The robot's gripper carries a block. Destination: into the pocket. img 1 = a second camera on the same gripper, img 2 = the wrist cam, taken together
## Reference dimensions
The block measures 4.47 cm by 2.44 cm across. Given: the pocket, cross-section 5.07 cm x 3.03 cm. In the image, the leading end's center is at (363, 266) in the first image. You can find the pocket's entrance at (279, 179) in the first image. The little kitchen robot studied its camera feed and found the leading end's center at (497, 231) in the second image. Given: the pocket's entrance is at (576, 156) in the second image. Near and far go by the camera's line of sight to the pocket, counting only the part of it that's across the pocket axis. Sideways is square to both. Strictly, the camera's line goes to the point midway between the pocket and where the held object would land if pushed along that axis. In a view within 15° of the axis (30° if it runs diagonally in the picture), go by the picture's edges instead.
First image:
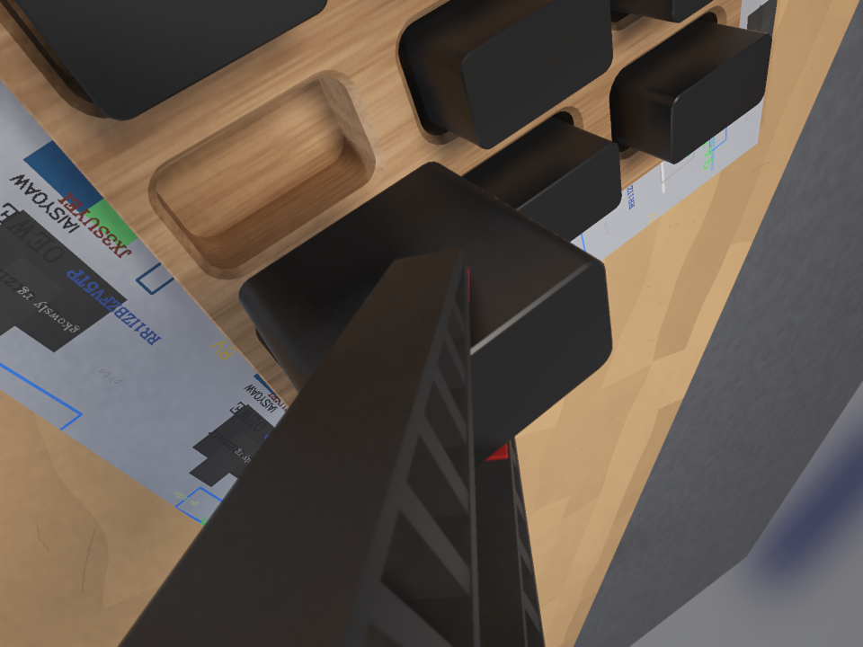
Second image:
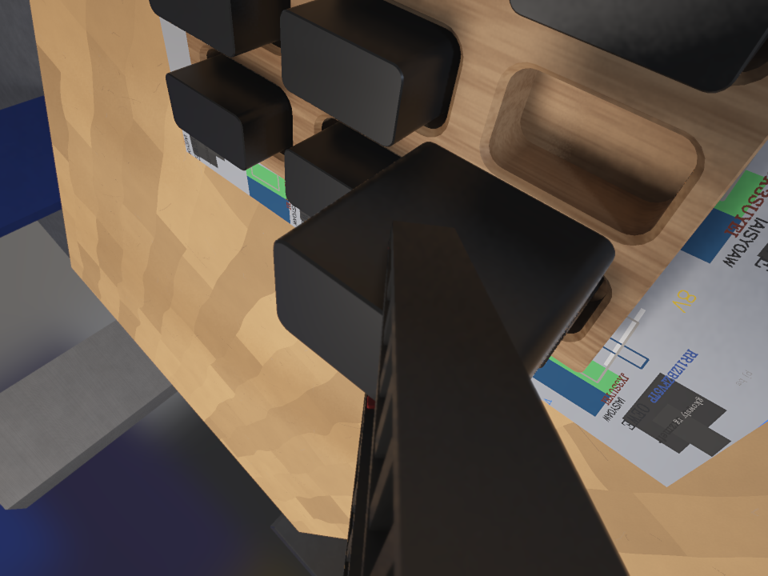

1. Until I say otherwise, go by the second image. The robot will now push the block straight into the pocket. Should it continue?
Yes. It's lined up and straight, so slide it straight in.
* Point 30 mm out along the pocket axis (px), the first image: (331, 230)
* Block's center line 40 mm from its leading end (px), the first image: (488, 389)
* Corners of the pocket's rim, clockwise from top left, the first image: (144, 184), (341, 68), (386, 176), (222, 282)
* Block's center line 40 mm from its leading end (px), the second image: (376, 347)
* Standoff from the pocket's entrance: 43.2 mm
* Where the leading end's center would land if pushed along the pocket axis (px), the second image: (580, 151)
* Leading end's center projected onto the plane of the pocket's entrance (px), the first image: (282, 187)

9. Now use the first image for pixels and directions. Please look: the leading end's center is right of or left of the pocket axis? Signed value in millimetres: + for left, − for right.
-0.5
